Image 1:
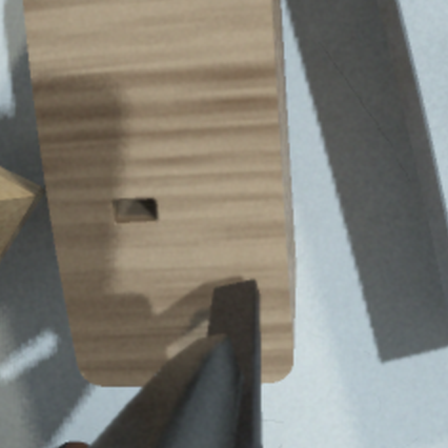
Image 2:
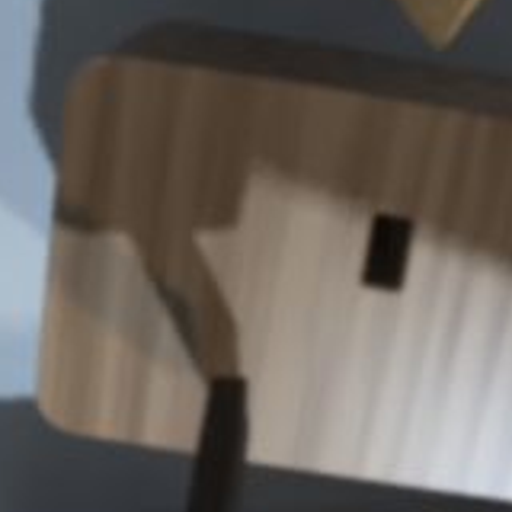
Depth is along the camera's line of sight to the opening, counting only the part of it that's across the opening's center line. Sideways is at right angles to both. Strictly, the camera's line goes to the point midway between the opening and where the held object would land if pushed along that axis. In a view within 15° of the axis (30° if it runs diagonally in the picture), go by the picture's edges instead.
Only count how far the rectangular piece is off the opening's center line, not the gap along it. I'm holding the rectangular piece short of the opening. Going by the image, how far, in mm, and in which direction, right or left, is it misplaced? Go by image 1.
23.5 mm, right
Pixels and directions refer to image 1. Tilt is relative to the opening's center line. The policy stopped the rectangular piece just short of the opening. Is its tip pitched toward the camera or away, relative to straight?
Its tip is pitched away from the camera.
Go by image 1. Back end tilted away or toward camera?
toward
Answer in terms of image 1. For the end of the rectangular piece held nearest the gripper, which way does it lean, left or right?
right
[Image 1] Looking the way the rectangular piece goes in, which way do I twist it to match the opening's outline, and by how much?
Clockwise, 10°
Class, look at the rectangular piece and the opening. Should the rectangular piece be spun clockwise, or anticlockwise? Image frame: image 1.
clockwise
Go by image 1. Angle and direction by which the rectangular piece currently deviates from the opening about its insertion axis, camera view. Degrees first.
10° counterclockwise
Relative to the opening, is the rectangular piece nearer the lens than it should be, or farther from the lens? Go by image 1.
Farther
